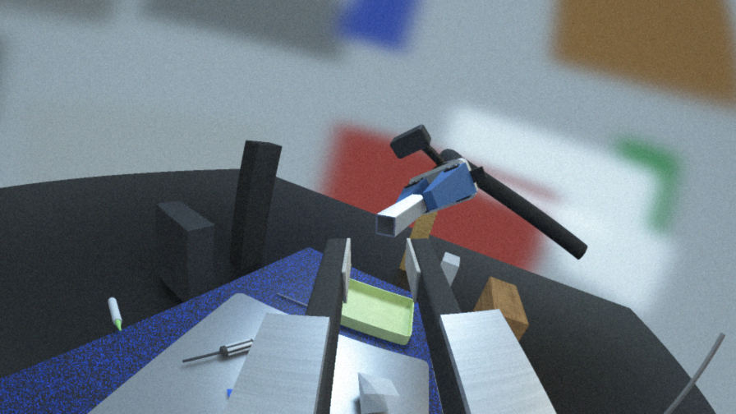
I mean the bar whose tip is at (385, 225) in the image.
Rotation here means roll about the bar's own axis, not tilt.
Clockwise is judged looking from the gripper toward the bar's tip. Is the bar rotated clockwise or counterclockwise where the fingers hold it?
Counterclockwise

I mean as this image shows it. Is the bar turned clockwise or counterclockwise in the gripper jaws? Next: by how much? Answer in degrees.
26 deg clockwise

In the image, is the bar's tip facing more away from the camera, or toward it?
Toward

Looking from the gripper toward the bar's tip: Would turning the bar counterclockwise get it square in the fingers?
No

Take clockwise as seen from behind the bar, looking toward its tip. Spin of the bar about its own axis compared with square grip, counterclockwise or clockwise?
Counterclockwise
